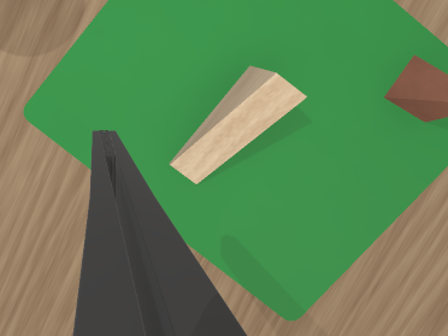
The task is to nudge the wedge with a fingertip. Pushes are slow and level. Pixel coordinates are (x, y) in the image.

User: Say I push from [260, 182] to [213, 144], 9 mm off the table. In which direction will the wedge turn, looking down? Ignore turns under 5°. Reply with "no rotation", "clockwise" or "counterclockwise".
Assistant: clockwise
